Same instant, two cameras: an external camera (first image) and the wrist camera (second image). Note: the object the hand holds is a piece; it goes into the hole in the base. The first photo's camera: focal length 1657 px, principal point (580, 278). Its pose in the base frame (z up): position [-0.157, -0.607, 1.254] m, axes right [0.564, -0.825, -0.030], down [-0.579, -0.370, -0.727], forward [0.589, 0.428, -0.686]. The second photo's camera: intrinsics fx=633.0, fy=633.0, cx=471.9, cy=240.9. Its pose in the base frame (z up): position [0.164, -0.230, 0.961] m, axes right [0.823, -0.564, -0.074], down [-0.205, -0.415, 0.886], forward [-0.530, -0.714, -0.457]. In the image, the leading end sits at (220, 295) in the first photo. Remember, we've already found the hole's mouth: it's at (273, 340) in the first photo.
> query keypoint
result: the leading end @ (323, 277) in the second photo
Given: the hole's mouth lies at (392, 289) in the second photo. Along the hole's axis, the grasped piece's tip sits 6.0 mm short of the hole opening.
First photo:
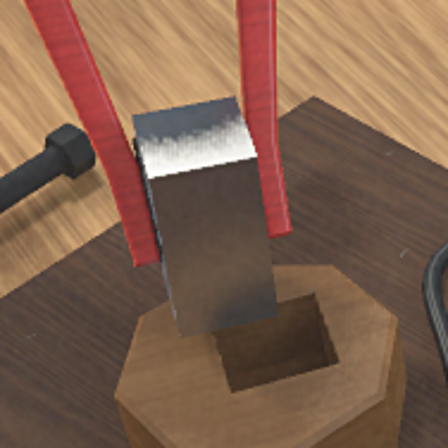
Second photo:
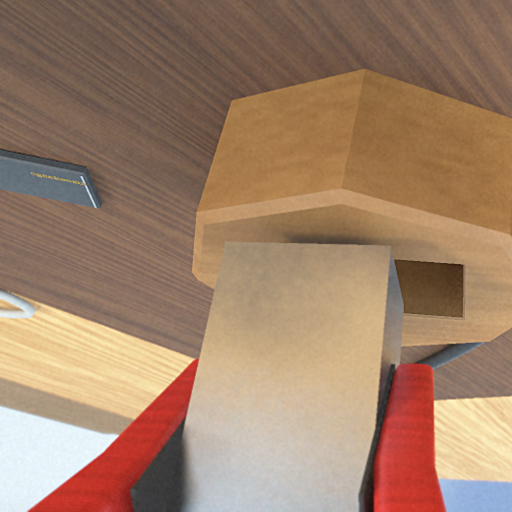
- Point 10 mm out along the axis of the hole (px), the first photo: (268, 316)
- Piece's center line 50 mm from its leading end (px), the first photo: (198, 164)
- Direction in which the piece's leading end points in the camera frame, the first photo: [-0.02, 0.74, 0.67]
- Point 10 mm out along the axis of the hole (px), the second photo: (386, 331)
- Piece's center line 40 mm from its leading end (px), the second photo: (294, 493)
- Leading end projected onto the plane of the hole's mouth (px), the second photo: (329, 249)
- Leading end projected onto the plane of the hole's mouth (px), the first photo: (223, 309)
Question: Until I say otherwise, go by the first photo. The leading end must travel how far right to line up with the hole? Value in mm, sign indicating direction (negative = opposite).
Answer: 12
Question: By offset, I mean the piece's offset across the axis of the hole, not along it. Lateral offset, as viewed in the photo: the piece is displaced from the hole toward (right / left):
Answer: Left
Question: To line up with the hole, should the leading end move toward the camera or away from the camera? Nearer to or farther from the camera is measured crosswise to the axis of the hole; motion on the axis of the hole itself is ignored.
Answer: Toward
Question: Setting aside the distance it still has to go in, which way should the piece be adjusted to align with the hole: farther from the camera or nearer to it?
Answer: Nearer
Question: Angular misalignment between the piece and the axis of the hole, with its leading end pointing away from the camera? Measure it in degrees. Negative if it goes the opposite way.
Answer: 0
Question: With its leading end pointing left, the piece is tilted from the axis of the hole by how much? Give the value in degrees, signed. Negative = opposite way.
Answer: 3
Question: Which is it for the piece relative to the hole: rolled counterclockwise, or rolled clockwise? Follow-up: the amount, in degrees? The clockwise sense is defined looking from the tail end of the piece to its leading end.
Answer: 0 degrees
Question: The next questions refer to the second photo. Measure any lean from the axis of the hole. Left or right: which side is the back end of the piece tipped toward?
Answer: Right
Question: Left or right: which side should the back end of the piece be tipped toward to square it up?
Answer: Left
